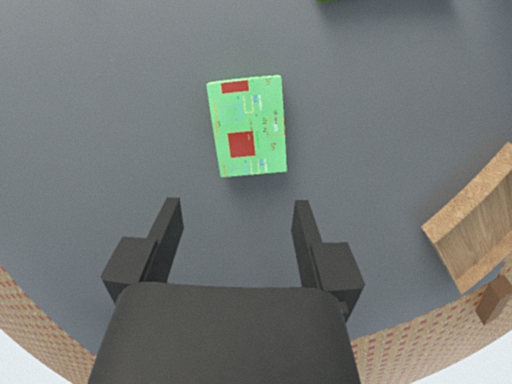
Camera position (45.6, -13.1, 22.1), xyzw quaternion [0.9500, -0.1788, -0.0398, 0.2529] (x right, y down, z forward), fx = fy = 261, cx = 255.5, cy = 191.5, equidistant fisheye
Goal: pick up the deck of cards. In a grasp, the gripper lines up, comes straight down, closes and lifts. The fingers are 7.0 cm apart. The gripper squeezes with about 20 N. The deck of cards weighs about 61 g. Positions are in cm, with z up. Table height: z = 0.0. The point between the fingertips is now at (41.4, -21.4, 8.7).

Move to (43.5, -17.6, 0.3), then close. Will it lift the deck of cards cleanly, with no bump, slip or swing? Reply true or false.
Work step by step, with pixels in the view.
Open fingertips: (207, 115) and (289, 117)
Their height above the table: 0.3 cm
Way in: clear.
The fingers overlap it by 1.3 cm from their tips.
Width at the pads: 6.0 cm
Once gripped, the pads press on it about 5° from head-on.
Weight: about 61 g
Center of mass: (248, 126), 0.9 cm horizontally from the middle of where it's gripped
The pads can hold that.
Answer: true

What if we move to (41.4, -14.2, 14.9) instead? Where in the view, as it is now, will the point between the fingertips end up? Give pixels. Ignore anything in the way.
(137, 148)

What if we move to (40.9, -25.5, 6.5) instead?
(253, 241)

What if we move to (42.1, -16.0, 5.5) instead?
(218, 119)

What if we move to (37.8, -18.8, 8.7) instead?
(168, 199)

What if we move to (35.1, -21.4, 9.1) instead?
(153, 244)

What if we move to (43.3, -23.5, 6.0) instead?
(274, 207)

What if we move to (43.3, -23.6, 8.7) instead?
(277, 231)

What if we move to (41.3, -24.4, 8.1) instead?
(253, 242)
